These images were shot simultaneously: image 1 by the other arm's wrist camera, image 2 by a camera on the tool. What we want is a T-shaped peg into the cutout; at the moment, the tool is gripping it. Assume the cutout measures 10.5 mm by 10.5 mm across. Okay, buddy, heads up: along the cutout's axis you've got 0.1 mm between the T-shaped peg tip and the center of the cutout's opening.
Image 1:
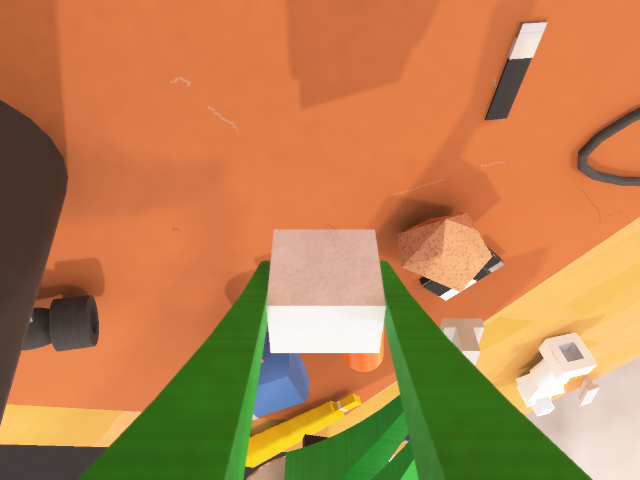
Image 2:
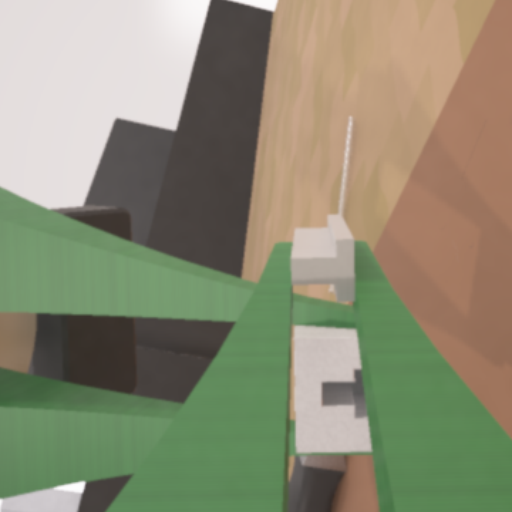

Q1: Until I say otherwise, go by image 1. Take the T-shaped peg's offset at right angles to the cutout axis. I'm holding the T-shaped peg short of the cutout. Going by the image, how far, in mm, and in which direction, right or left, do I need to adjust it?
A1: 33.2 mm, left
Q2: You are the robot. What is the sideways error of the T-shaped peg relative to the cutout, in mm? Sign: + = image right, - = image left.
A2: +33.2 mm
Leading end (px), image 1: (466, 334)
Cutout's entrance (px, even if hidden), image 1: (325, 315)
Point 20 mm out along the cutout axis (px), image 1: (324, 364)
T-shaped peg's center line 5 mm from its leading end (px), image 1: (462, 347)
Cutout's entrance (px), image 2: (347, 393)
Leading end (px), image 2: (318, 237)
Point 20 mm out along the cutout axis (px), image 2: (354, 433)
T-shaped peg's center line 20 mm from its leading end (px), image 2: (320, 252)
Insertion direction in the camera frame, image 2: [0.00, -0.06, 1.00]
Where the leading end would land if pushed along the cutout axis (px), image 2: (318, 237)
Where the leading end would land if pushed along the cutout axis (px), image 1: (466, 333)
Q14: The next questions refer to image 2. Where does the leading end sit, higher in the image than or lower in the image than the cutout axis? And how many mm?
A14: 32.8 mm higher
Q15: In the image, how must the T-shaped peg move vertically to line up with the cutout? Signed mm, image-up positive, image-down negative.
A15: -32.8 mm
